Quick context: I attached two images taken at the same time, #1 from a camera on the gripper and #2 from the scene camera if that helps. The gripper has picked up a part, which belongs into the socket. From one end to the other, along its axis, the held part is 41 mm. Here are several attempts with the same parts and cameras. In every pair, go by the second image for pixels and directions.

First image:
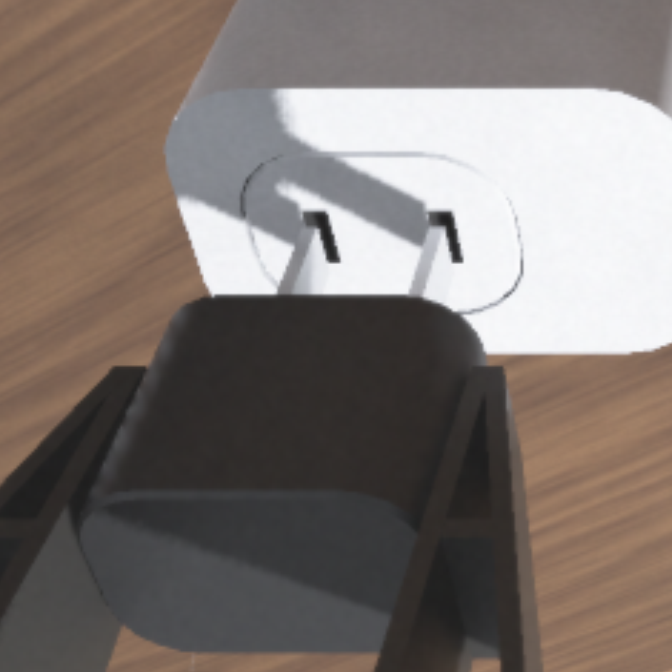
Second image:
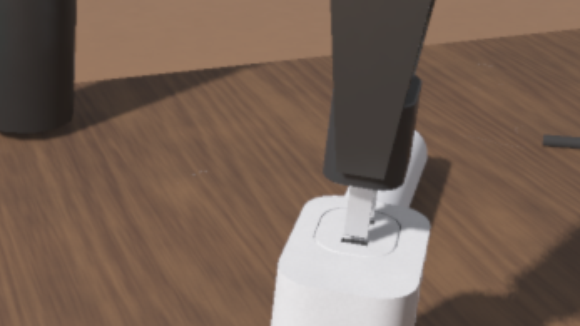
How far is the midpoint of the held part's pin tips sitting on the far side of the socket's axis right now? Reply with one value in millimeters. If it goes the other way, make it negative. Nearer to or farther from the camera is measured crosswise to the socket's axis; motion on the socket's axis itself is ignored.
0
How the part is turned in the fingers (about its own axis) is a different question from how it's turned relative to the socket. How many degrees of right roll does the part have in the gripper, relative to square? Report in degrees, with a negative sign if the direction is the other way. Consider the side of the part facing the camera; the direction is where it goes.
0
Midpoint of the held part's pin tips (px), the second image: [359, 225]
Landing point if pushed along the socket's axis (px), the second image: [358, 231]

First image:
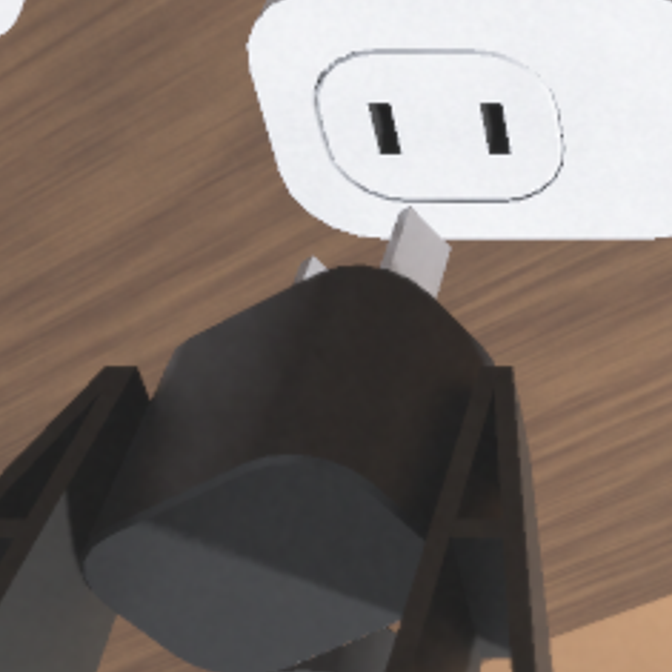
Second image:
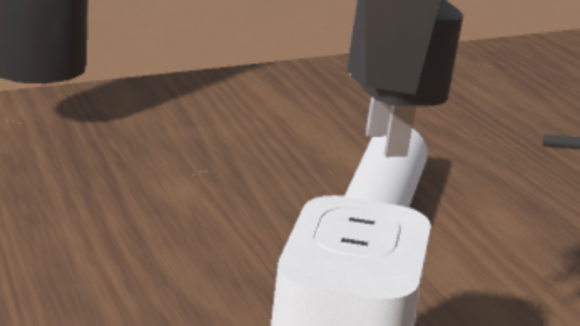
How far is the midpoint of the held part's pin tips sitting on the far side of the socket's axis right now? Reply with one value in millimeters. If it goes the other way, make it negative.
0
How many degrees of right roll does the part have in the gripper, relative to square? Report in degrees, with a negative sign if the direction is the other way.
30
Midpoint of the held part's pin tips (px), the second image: [386, 146]
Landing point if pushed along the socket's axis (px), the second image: [373, 232]

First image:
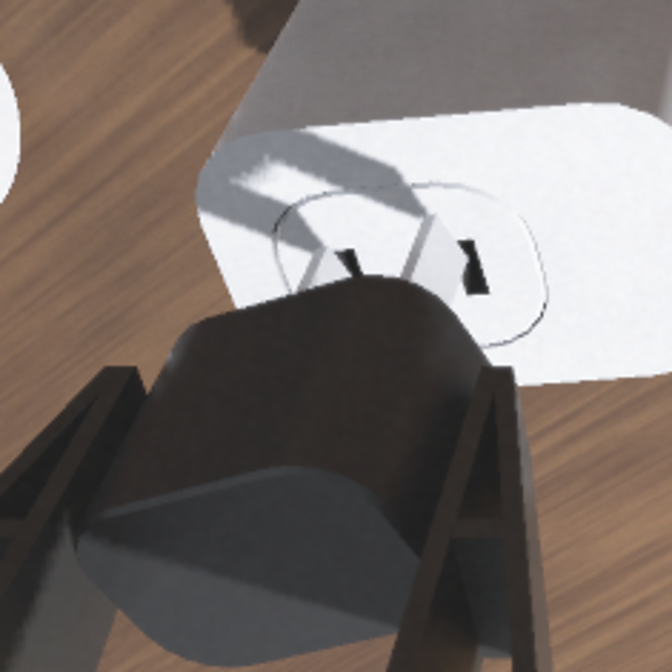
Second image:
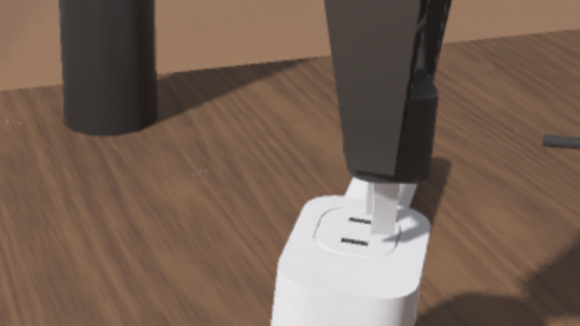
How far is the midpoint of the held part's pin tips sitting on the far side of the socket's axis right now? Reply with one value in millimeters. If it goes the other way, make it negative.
-1
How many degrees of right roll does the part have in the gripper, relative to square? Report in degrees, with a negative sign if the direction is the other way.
21
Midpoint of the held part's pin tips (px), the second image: [379, 224]
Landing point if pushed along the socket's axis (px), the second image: [377, 235]

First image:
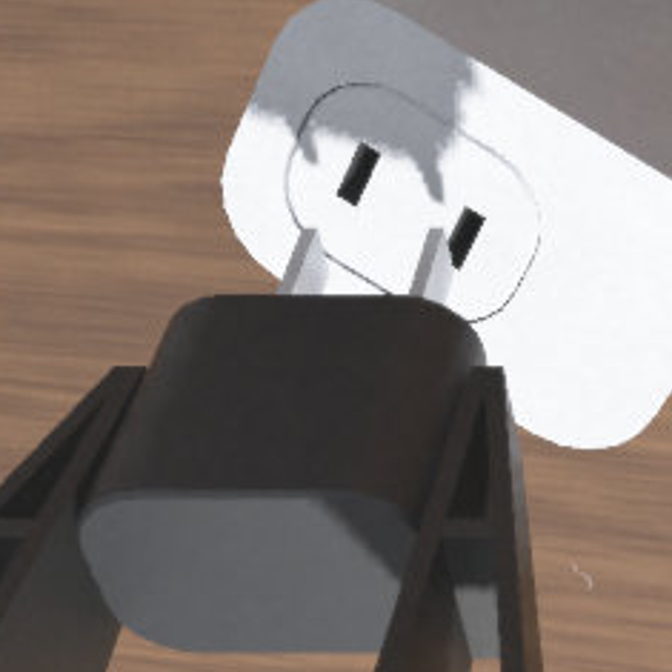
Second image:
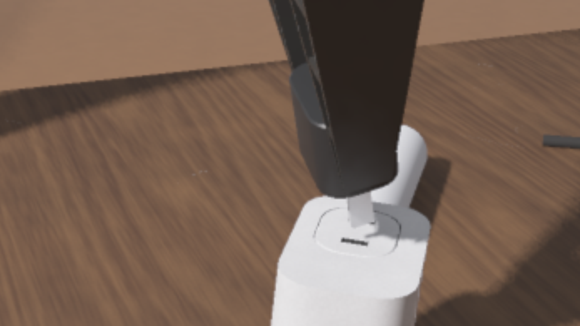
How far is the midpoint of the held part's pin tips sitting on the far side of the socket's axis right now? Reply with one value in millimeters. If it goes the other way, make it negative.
0
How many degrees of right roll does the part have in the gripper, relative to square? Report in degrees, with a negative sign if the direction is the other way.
0
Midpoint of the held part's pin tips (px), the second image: [354, 209]
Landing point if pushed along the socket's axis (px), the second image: [351, 231]
